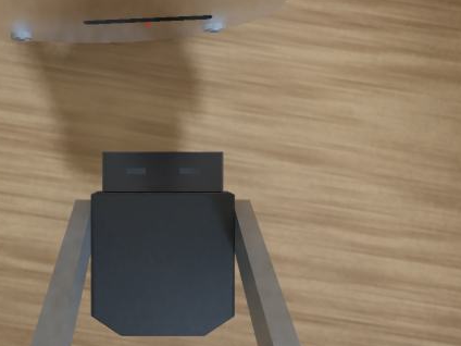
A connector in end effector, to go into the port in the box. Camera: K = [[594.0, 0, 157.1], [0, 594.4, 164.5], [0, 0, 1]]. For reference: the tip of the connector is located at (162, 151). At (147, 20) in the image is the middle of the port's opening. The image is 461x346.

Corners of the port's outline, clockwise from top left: (82, 20), (212, 15), (211, 19), (84, 24)
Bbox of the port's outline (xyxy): [82, 15, 212, 24]
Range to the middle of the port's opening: 17.0 cm
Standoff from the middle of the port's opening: 36.7 mm
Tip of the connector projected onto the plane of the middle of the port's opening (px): (156, 24)
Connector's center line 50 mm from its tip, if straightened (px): (170, 323)
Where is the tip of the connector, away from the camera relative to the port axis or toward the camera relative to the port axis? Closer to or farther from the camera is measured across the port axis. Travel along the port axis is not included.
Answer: Away
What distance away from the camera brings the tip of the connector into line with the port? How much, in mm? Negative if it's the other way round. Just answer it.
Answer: -6.4
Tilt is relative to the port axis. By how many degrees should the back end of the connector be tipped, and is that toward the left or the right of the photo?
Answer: 3°, toward the right.
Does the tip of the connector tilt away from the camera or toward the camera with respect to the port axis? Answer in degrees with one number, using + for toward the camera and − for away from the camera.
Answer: 0
